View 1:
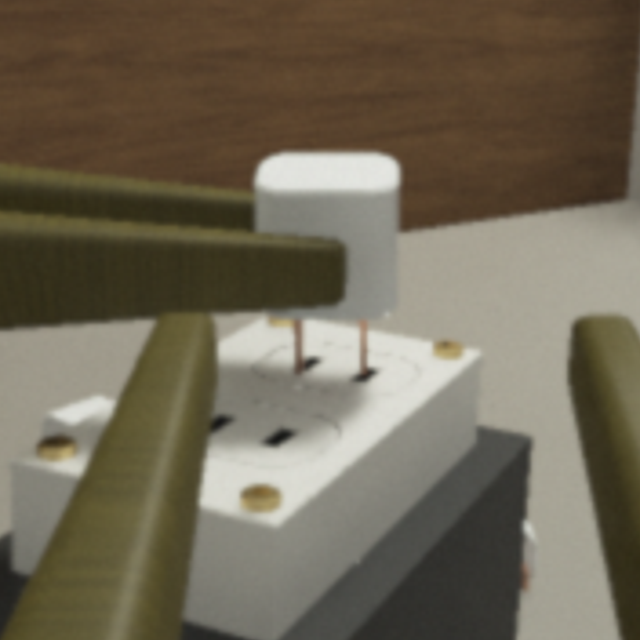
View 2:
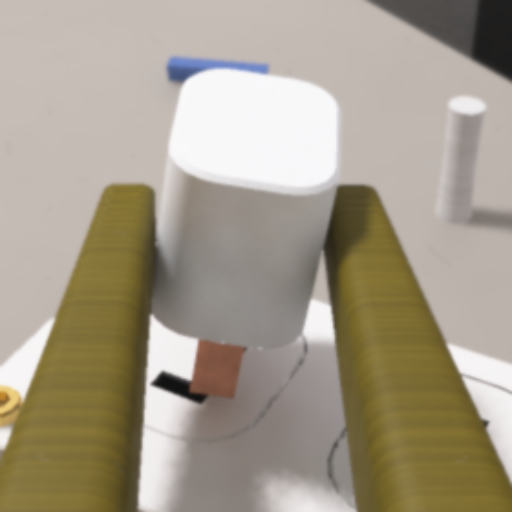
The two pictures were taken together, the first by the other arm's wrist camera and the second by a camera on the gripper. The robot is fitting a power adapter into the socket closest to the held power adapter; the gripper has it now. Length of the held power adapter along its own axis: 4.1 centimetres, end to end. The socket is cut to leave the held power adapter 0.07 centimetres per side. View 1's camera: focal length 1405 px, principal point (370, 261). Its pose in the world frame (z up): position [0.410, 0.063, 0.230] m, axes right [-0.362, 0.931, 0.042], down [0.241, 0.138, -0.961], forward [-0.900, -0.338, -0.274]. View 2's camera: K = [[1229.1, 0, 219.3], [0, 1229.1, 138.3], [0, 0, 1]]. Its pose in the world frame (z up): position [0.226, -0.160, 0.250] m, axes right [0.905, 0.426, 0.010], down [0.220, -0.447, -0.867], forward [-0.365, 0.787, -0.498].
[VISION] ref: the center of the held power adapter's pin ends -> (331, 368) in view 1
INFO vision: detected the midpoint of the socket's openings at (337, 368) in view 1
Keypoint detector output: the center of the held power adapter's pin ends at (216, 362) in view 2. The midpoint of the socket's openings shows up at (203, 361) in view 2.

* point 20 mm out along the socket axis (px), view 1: (340, 272)
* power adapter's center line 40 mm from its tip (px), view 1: (327, 177)
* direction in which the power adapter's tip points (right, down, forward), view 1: [0.01, 0.92, 0.40]
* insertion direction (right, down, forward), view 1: [-0.04, 0.96, 0.27]
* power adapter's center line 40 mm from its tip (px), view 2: (257, 132)
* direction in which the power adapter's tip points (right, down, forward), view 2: [-0.13, 0.83, 0.54]
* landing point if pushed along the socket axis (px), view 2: (216, 366)
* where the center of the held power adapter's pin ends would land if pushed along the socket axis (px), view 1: (331, 372)
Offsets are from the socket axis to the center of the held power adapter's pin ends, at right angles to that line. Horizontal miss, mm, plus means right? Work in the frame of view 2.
1.9 mm
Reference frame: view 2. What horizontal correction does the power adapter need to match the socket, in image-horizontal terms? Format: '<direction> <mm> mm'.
left 1.9 mm
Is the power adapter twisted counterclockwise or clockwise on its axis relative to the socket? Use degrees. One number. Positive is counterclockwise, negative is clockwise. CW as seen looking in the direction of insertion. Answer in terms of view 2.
23
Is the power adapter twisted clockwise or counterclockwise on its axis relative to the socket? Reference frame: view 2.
counterclockwise
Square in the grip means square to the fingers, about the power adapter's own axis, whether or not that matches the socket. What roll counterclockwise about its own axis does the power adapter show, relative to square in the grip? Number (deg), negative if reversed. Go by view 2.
-5
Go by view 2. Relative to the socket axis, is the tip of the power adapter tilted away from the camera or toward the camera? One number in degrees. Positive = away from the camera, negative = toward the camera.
3
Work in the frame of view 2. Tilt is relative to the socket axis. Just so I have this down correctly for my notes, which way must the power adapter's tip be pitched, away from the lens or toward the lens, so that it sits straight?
Toward
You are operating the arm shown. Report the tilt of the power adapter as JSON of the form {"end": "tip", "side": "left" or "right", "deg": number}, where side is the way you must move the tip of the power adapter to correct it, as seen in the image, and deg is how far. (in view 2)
{"end": "tip", "side": "right", "deg": 7}
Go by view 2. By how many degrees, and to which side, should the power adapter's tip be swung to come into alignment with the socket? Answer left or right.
7 degrees, right
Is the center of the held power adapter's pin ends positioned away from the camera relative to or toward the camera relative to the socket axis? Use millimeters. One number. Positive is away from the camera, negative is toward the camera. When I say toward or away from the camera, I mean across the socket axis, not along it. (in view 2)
-1.1
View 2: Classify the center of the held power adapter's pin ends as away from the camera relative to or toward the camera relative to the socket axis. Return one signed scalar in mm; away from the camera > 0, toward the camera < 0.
-1.1
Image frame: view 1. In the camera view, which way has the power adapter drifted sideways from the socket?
To the left
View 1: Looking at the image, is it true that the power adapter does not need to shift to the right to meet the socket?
No
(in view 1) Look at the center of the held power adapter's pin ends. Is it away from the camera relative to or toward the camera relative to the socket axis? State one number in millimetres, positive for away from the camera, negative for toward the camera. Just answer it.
-1.9
